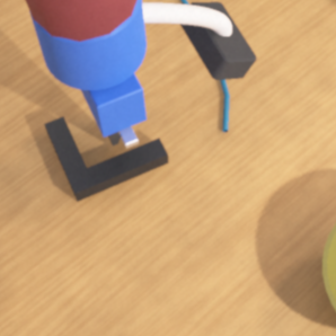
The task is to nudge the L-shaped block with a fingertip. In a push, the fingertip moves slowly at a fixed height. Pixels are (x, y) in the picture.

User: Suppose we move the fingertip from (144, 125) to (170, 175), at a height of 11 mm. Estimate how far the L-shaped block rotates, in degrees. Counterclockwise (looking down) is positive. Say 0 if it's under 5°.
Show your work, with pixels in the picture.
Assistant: In the picture, it goes mostly down.
The center of mass is at (97, 161).
The push's line passes right of the center of mass.
Pushing down, right of the center of mass, turns it clockwise.
Answer: -31
